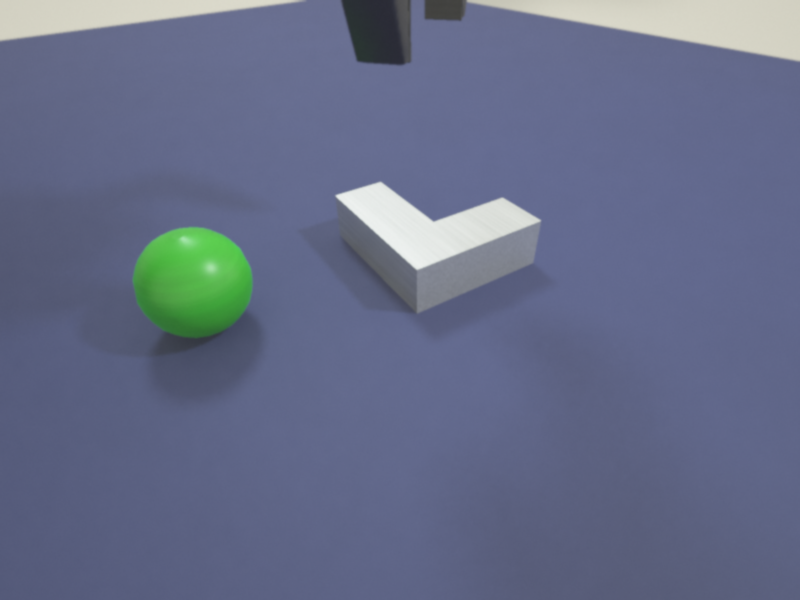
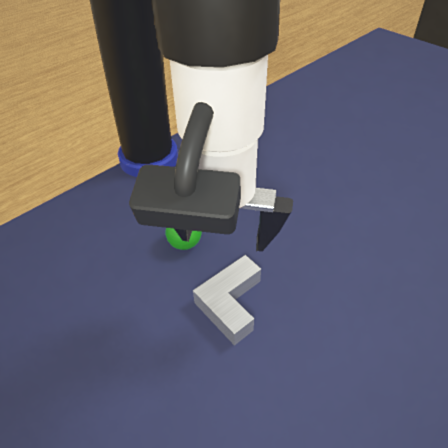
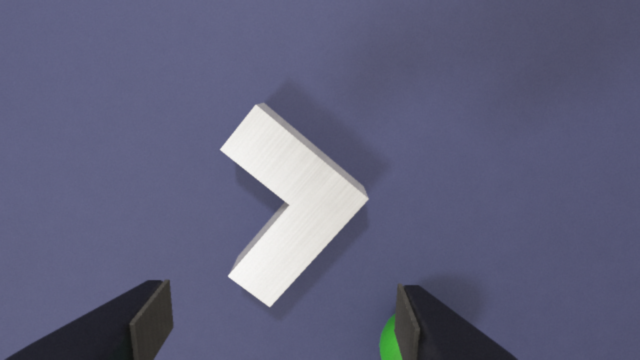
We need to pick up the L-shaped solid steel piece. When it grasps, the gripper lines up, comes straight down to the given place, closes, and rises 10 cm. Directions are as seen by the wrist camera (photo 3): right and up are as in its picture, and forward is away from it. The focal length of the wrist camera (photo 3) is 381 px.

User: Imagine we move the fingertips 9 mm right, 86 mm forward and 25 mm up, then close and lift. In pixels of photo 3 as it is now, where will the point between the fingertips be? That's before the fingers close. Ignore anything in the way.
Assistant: [318, 201]

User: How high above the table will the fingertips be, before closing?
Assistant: 11 mm

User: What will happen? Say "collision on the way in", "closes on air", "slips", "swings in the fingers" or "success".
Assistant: success

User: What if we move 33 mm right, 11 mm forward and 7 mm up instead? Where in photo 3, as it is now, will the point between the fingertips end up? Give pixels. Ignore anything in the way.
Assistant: [390, 272]

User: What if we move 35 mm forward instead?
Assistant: [292, 275]
